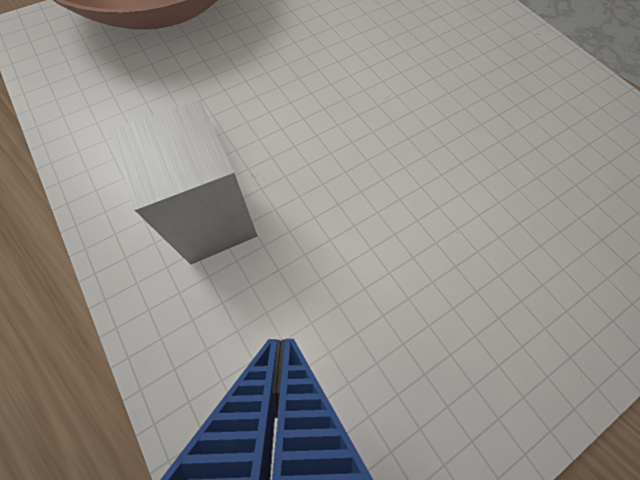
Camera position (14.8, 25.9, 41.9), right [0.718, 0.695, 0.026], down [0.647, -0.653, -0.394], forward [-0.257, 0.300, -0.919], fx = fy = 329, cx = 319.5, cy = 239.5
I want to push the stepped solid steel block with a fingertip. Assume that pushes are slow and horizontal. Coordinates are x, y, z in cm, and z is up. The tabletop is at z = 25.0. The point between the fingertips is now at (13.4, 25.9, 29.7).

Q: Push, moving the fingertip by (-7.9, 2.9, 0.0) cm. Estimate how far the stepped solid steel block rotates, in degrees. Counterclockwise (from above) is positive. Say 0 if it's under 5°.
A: 7

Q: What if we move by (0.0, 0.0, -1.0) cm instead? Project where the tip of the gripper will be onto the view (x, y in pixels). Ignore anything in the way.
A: (284, 353)

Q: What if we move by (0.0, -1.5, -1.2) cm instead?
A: (254, 385)
